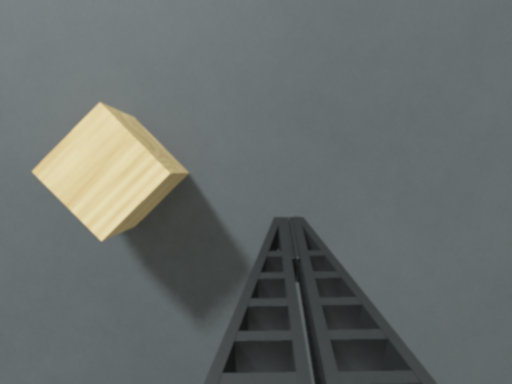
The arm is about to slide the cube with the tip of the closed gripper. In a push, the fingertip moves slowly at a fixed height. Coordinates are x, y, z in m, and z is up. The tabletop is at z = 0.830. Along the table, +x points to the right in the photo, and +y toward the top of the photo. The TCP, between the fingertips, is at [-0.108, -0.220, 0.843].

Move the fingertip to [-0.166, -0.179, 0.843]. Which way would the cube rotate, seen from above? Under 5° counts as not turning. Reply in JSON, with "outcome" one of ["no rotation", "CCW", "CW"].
{"outcome": "CCW"}
